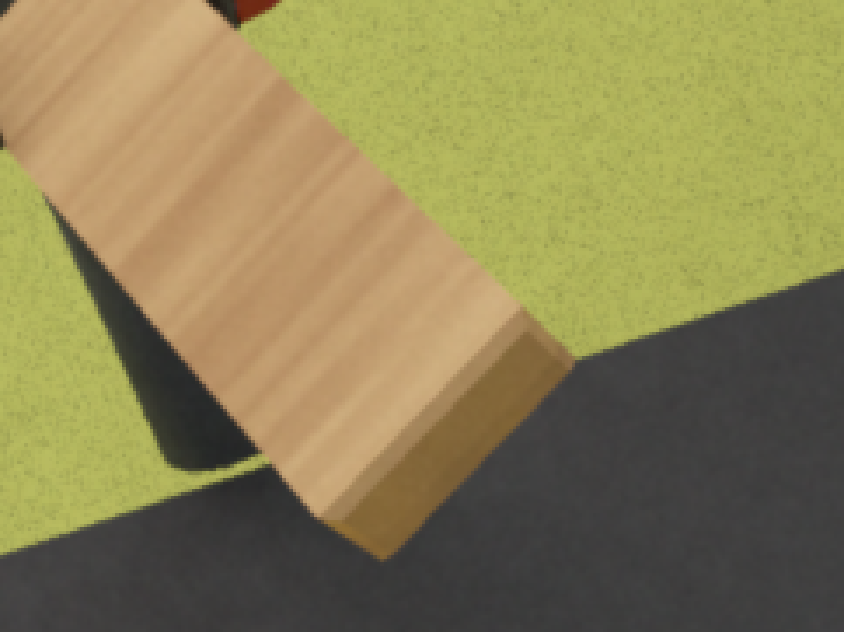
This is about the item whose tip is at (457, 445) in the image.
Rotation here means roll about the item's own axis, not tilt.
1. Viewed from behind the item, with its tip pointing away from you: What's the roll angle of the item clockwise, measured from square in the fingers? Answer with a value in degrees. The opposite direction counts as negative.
26.4

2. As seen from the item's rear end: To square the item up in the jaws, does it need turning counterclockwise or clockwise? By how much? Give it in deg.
Counterclockwise, 26.4°

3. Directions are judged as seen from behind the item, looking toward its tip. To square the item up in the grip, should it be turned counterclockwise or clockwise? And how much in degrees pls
Counterclockwise, 26.4°

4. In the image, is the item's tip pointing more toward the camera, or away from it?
Toward

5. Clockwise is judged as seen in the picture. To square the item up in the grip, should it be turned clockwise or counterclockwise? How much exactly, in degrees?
Clockwise, 26.4°
